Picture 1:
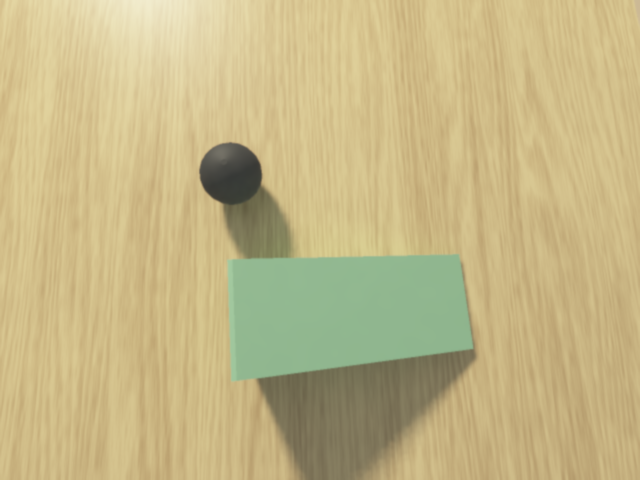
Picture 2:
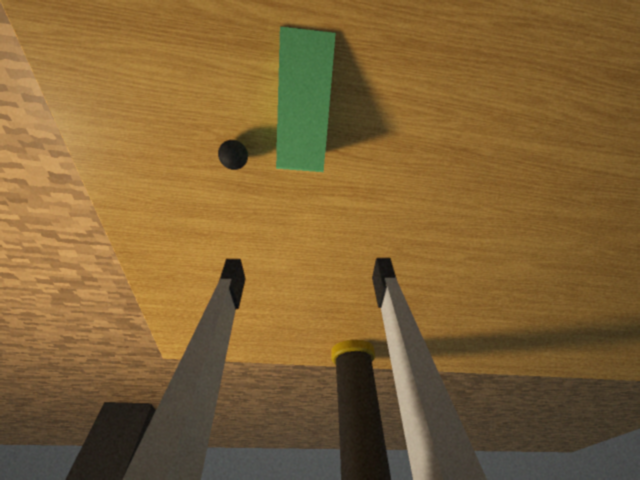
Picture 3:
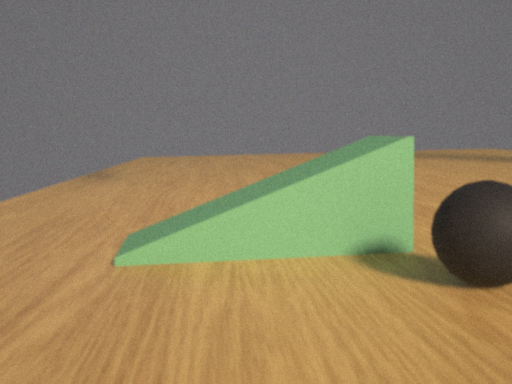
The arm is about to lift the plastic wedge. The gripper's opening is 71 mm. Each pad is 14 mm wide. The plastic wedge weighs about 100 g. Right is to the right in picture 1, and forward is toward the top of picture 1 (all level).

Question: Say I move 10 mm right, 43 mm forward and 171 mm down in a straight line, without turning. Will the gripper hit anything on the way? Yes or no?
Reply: Yes
